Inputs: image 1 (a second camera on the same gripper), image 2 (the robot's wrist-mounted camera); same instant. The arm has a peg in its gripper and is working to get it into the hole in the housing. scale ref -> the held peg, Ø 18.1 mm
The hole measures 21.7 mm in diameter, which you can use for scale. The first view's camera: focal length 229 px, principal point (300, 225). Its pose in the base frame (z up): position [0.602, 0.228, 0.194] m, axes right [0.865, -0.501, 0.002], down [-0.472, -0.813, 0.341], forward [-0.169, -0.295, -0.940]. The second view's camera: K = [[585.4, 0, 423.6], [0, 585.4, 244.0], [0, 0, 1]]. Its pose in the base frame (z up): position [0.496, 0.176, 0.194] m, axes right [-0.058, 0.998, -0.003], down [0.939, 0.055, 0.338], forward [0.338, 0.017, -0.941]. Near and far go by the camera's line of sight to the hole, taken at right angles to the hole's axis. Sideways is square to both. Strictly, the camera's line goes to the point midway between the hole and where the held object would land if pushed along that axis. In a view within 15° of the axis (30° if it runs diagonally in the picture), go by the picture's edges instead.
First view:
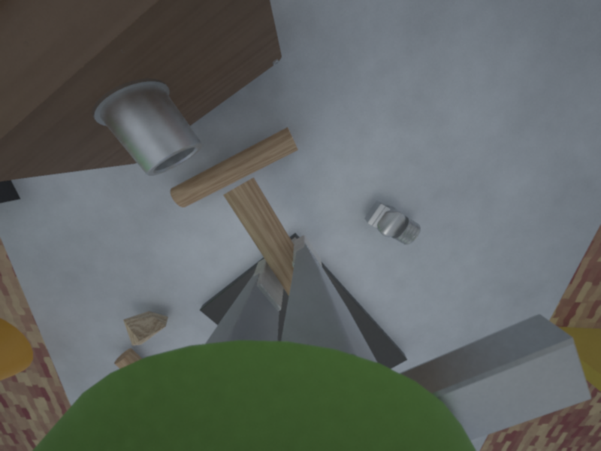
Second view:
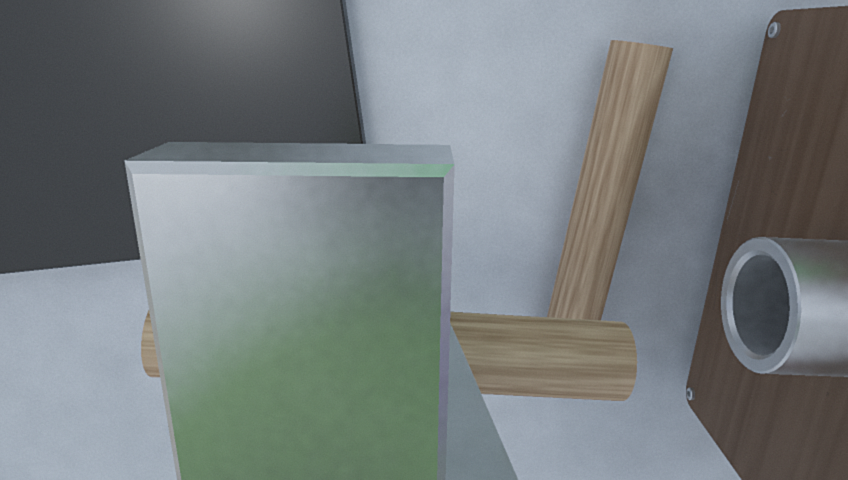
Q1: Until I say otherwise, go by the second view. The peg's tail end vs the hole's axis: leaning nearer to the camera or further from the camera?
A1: nearer
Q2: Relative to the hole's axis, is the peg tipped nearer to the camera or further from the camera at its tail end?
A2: nearer
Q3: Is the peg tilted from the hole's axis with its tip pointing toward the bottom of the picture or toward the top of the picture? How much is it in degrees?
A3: 1° down
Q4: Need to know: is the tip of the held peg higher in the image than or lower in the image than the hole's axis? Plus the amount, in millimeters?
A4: 13.7 mm lower
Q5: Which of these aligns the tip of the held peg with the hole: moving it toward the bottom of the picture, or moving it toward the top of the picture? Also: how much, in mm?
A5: 13.7 mm up
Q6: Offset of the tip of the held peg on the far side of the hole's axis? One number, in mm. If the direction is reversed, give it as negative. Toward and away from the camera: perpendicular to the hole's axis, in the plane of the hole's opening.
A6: 10.9
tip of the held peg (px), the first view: (238, 186)
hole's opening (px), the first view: (176, 160)
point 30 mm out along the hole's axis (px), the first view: (215, 211)
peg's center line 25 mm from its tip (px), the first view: (263, 226)
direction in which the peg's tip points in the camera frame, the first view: [-0.48, -0.84, -0.26]
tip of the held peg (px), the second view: (620, 360)
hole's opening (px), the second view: (755, 304)
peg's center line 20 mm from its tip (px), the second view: (535, 356)
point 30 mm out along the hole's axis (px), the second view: (617, 298)
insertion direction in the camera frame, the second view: [1.00, 0.04, 0.01]
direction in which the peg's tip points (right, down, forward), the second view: [1.00, 0.07, 0.06]
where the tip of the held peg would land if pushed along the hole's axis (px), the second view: (730, 365)
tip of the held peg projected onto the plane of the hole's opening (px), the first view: (207, 140)
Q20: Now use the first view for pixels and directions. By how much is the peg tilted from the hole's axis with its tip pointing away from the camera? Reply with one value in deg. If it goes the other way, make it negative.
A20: 1
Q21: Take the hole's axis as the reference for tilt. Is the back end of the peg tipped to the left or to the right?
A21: left
